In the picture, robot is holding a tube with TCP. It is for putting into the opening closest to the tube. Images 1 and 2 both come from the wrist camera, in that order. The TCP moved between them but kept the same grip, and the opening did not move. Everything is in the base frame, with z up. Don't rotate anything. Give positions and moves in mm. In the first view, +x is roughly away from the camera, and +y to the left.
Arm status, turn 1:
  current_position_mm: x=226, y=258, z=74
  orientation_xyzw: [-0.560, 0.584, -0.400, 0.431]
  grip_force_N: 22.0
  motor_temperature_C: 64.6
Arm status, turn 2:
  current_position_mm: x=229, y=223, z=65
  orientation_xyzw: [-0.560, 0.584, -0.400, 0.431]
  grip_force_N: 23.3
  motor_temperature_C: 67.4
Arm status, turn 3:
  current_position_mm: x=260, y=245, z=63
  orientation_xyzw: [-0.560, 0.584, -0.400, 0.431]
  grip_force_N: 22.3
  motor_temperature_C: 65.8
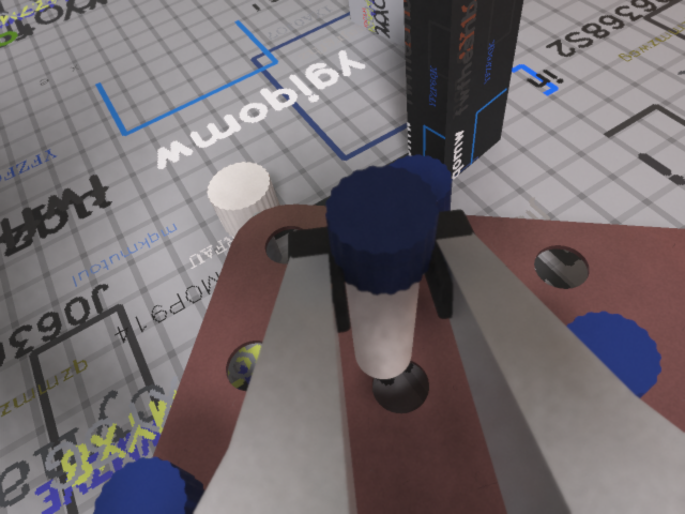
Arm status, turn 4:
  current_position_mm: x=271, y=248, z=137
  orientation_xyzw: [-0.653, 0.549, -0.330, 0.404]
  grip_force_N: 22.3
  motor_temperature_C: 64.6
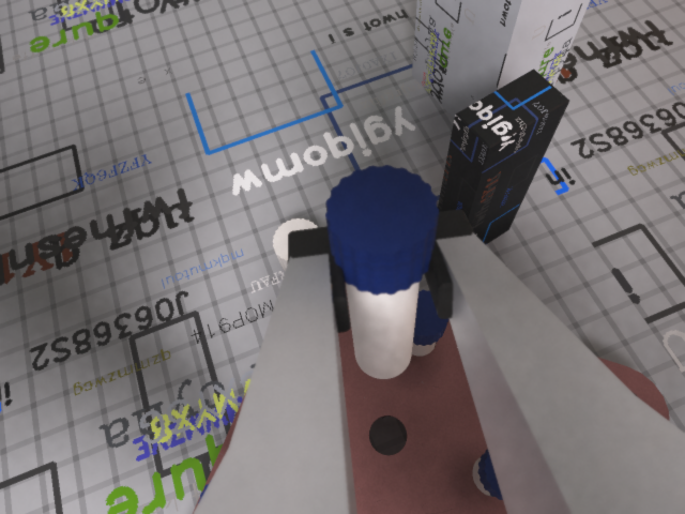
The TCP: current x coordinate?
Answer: 271

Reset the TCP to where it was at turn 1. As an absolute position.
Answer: x=226, y=258, z=74
